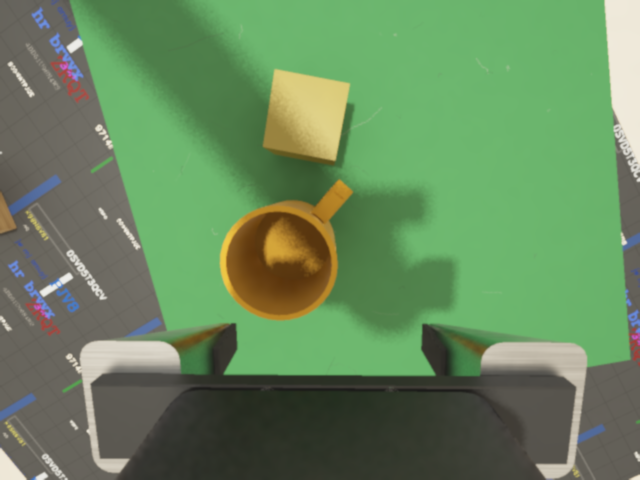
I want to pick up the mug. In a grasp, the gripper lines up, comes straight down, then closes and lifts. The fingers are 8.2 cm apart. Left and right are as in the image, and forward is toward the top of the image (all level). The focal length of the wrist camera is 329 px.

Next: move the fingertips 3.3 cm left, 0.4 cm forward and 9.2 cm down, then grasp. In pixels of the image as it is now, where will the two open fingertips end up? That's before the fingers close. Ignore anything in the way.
(226, 274) and (340, 273)

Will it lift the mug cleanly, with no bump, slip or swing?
Yes
